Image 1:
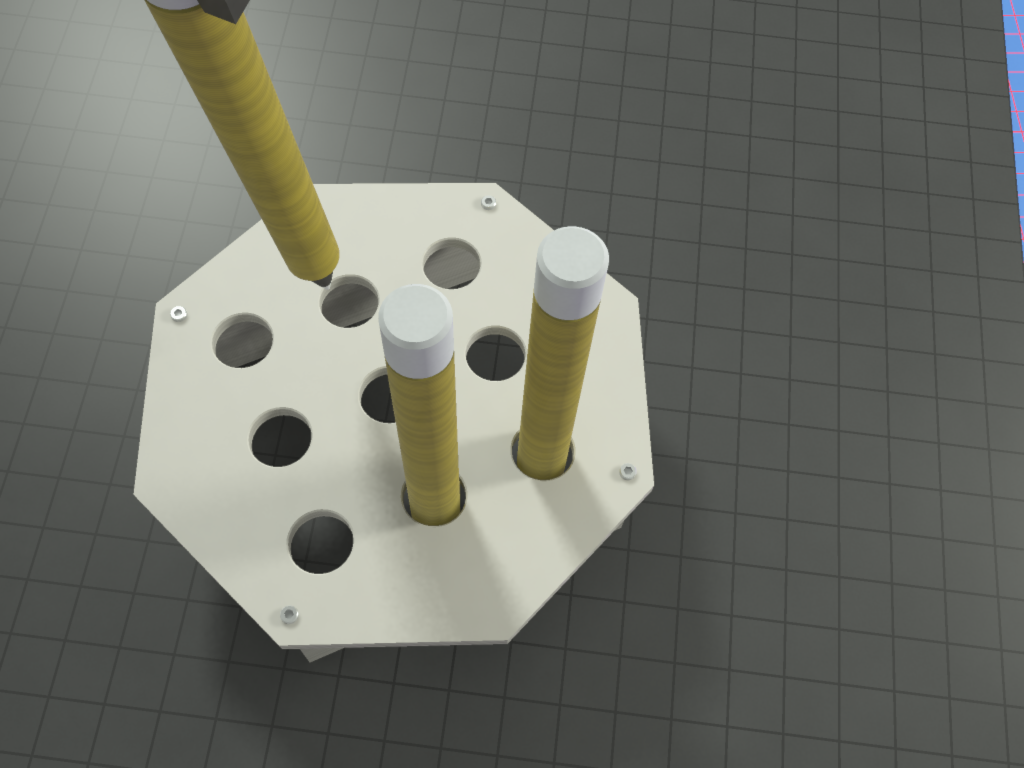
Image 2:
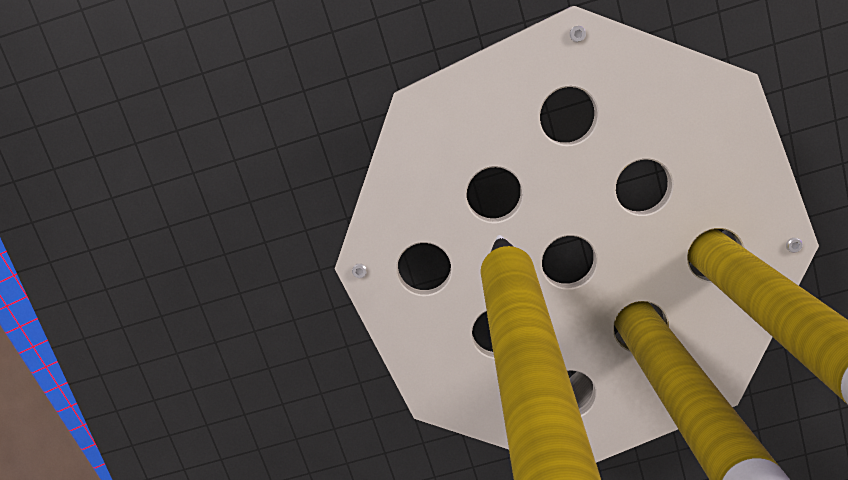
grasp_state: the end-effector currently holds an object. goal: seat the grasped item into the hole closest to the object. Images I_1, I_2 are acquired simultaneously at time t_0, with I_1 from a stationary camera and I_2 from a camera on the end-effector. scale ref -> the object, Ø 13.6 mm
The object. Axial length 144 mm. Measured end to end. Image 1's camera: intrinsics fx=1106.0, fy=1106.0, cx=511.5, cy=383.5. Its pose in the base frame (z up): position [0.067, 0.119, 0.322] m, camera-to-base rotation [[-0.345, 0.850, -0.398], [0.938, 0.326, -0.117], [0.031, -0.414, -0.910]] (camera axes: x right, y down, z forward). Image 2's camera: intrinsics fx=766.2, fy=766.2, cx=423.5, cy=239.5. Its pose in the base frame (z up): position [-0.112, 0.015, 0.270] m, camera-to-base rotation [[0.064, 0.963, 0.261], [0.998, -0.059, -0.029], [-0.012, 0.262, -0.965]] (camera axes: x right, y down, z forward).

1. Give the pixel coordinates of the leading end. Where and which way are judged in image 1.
(327, 287)
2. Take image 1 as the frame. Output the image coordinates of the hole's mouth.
(348, 301)
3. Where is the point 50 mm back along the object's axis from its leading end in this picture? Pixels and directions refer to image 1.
(288, 204)
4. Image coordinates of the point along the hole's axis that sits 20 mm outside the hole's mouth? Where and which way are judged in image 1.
(341, 265)
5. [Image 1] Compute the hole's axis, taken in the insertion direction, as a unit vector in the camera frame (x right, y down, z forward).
[-0.03, 0.41, 0.91]
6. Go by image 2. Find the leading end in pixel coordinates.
(499, 237)
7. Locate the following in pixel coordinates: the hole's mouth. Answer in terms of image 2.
(494, 195)
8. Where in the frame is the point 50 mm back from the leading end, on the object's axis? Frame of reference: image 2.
(520, 326)
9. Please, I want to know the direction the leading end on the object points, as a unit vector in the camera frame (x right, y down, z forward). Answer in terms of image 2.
[0.00, -0.40, 0.92]
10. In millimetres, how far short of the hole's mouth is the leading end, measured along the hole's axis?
20.4 mm
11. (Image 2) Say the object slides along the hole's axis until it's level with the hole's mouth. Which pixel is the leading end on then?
(493, 219)
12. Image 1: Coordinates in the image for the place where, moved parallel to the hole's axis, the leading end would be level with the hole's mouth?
(336, 322)
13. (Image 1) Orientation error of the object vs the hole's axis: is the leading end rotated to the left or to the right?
Right
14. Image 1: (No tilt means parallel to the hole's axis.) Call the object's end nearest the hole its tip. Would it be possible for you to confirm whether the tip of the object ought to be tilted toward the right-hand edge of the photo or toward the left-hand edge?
It ought to be tilted toward the left-hand edge.
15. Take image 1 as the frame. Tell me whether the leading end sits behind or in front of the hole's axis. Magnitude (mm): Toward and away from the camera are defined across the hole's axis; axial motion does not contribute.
In front, 6.0 mm
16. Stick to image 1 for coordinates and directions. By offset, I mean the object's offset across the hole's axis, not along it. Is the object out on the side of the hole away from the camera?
No
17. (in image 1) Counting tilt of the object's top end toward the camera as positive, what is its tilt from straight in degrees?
7°
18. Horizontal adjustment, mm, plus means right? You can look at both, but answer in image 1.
4.9 mm
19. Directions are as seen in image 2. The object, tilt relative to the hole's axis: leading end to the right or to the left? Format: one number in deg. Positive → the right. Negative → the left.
-1
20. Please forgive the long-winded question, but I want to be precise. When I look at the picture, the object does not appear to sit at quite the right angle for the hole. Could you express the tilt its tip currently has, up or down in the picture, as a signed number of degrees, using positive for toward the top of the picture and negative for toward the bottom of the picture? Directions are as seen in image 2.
+8°
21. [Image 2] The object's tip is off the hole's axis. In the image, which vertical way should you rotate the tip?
Down
